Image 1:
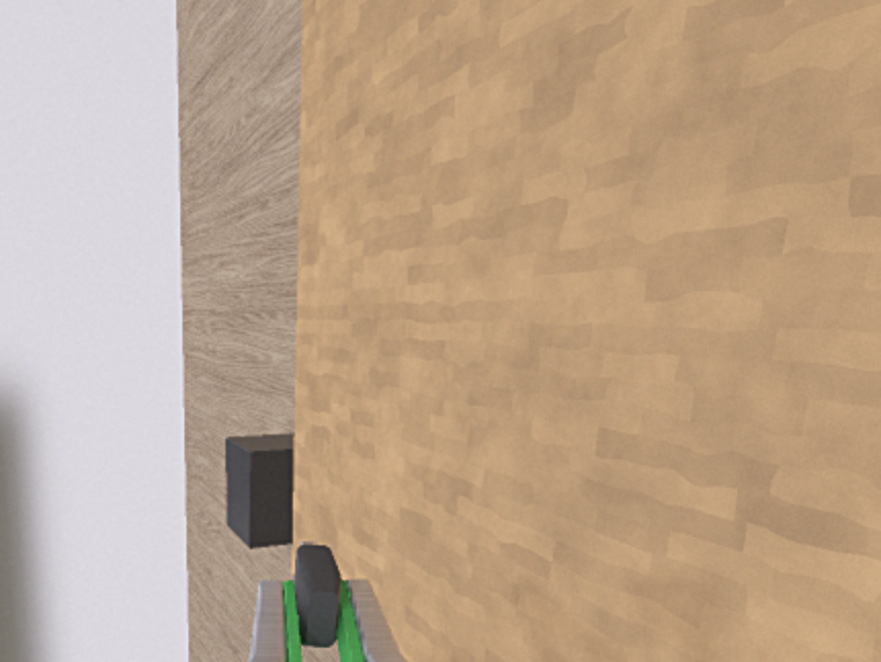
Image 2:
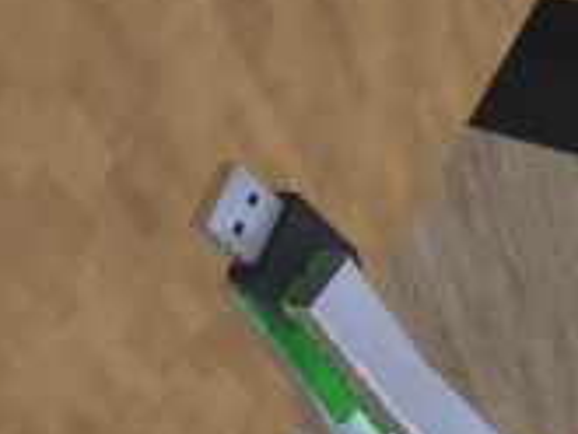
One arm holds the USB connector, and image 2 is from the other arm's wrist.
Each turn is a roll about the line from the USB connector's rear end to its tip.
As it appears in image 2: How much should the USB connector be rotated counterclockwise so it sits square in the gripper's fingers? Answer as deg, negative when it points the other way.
-4
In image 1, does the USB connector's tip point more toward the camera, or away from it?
Away
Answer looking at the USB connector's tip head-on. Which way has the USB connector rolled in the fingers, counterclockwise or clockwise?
Counterclockwise
